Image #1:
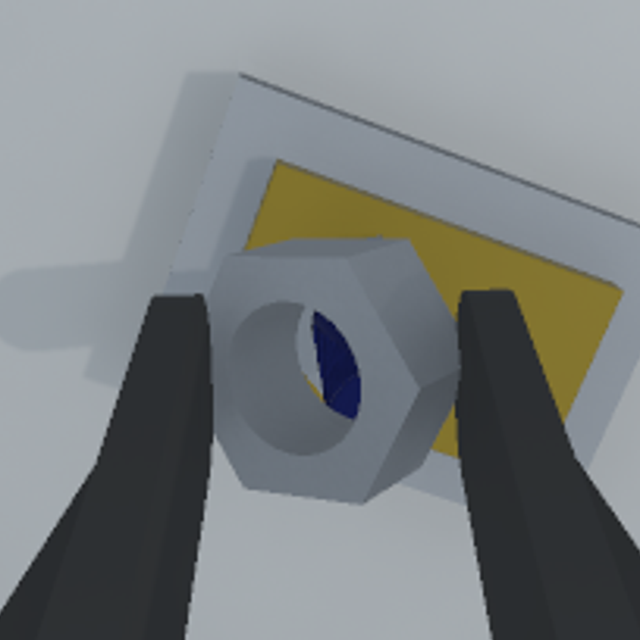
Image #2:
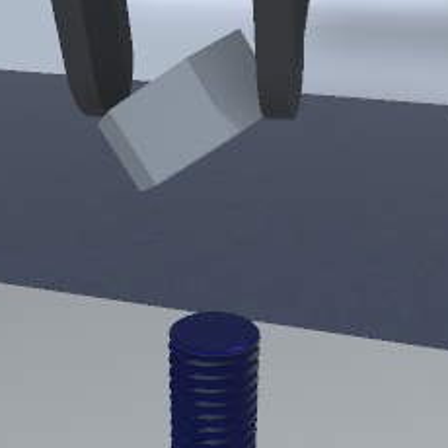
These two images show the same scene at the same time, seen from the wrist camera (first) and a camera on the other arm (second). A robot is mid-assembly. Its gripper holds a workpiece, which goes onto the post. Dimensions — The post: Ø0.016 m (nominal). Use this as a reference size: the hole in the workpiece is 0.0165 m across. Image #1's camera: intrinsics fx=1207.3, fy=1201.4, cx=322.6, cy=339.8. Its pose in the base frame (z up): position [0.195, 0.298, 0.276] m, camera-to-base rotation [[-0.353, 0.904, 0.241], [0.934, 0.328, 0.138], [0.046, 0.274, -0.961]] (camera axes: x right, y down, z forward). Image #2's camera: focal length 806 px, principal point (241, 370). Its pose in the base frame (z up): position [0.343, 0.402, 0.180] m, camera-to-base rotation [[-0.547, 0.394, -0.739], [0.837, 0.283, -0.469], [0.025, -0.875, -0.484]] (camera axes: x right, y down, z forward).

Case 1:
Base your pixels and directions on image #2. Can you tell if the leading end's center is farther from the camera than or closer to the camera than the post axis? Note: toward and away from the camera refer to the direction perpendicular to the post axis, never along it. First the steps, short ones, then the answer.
Image #2: leading end at (209, 149), post at (214, 329)
Image #1: leading end at (358, 351), post at (384, 421)
Let g be the gap along the axis, d the offset away from image #2's camera, and s the offset to the right in image #2
s ≈ -1.1 mm
In image #2 it looks 31.2 mm out along the axis: 0.9 g + 0.44 d = 31.2
In image #1 it looks -8.4 mm out along the axis: 0.35 g - 0.94 d + 0.02 s = -8.4
Solving: g = 25.6 mm, d = 18.5 mm
So: Farther
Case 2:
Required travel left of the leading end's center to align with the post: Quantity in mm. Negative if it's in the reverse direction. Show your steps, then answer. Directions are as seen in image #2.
Leading end at (209, 149), post at (214, 329)
Gap along the axis ≈ 25.6 mm
Pushed straight on, it lands at (208, 286)
Its miss has a component of 6.4 px left
Scale that way ≈ 5.61 px/mm
Offset = 6.4 / 5.61 = 1.1 mm
So: -1.1
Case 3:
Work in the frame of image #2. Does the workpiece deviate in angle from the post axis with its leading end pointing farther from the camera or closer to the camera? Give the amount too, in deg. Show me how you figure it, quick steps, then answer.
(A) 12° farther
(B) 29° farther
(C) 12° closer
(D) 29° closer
If it were straight, the workpiece would be seen about 76° from end-on
It's seen about 88° from end-on
Its tail end leans 88 - 76 = 12° farther from the camera, so its leading end points closer to the camera
So: C
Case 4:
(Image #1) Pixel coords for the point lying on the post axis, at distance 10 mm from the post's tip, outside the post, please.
(391, 447)
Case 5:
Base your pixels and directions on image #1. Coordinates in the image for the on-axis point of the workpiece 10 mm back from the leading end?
(310, 371)
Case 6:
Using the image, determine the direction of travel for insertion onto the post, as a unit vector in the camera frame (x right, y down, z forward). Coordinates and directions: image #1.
[-0.05, -0.27, 0.96]
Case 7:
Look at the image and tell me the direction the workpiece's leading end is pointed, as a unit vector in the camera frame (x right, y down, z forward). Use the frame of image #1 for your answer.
[0.52, -0.21, 0.83]
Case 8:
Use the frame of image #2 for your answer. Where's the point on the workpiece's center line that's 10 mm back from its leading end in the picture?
(177, 97)
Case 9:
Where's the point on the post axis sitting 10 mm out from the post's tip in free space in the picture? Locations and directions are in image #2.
(215, 274)
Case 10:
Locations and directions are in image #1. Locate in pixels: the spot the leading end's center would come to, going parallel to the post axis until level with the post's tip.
(343, 297)
